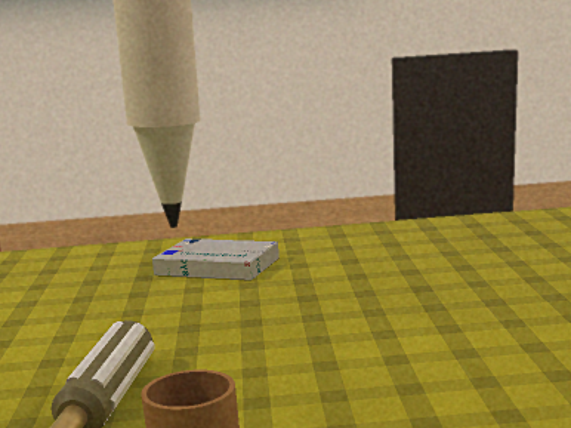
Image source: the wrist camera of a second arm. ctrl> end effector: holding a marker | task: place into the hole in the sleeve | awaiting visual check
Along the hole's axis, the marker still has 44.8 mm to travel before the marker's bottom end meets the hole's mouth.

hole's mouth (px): x=188, y=388
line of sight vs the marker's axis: 77°
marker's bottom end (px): x=173, y=227
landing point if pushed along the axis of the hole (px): x=192, y=381
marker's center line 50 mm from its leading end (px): x=154, y=24
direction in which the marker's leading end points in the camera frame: [0.03, 0.93, 0.38]
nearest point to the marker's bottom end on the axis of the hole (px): x=169, y=231
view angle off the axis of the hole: 66°

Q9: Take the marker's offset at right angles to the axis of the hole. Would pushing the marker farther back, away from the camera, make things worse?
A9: Yes

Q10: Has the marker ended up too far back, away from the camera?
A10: Yes
